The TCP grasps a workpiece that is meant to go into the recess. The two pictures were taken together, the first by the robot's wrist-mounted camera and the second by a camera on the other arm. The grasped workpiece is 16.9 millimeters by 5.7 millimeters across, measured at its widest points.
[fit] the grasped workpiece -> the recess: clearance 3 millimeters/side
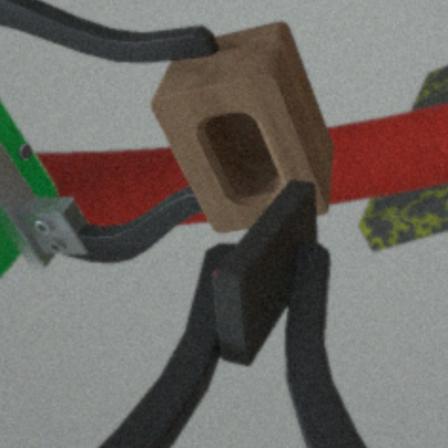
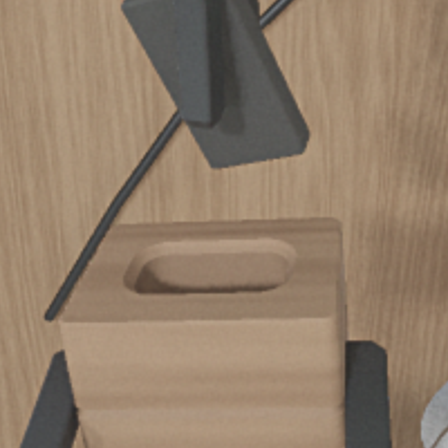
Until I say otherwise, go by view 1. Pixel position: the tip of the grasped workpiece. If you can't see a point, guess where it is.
x=305, y=217
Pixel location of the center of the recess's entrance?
x=242, y=160
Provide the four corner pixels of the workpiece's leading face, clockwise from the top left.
x=292, y=180, x=313, y=183, x=317, y=253, x=297, y=250
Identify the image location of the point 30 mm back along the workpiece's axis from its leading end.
x=236, y=313
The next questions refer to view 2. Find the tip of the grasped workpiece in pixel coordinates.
x=261, y=153
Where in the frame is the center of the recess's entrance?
x=210, y=265
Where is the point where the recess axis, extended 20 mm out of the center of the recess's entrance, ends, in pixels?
x=195, y=144
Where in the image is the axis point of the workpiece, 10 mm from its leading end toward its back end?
x=236, y=104
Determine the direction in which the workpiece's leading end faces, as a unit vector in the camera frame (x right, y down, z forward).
[0.37, 0.80, 0.48]
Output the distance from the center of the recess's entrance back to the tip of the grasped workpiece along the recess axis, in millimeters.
12 mm
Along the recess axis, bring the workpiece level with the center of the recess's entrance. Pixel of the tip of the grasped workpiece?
x=268, y=221
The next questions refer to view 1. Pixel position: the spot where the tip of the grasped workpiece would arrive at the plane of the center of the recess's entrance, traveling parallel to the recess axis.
x=310, y=175
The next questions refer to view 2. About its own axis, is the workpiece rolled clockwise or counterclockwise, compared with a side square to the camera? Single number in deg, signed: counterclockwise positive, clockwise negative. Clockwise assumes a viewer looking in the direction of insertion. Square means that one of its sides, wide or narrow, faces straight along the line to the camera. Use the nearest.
-31
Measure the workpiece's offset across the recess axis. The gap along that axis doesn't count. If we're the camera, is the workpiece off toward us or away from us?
away from us
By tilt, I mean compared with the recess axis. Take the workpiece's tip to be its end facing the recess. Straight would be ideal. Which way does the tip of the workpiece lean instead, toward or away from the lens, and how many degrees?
Away from the lens, 9°
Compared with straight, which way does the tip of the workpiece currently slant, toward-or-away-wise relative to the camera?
Away from the camera
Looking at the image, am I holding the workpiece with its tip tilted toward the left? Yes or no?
No
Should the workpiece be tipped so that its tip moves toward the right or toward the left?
Its tip should move toward the left.
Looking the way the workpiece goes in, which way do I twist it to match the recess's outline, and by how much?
Counterclockwise, 11°
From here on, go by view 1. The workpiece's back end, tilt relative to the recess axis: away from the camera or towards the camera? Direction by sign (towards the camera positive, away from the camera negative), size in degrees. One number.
10
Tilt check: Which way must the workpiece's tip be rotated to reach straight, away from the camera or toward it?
The tip must be rotated 10° toward the camera.
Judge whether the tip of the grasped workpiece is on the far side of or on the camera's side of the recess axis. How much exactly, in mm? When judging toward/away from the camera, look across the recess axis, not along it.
Far side, 1 mm
